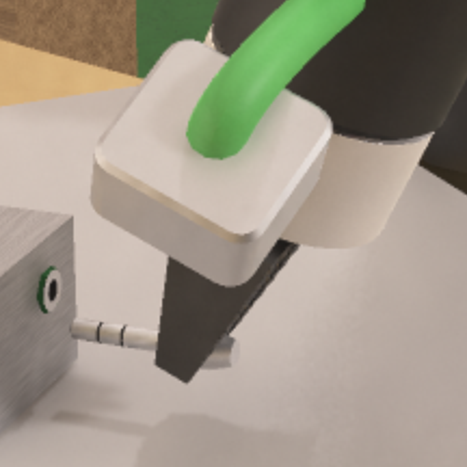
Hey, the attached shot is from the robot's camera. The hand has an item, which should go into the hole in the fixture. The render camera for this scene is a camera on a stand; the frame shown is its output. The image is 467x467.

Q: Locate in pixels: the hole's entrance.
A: [52, 290]
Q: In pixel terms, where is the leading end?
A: [72, 328]
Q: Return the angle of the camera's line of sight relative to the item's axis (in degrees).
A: 67
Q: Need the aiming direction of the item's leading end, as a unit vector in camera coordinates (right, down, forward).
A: [-0.90, -0.15, 0.40]
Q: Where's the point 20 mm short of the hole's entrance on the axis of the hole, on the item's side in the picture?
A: [114, 299]
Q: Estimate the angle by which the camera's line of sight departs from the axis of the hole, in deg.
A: 67
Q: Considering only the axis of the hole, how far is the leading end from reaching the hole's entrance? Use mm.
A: 6.2 mm
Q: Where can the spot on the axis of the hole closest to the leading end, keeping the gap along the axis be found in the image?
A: [71, 293]
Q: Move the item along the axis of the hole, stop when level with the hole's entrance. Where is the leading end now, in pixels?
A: [53, 325]
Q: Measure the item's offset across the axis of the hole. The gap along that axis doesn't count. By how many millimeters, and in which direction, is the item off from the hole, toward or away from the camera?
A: 4.5 mm away from the camera
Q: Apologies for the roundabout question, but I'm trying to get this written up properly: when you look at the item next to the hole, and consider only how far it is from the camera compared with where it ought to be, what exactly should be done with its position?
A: Move it closer to the camera
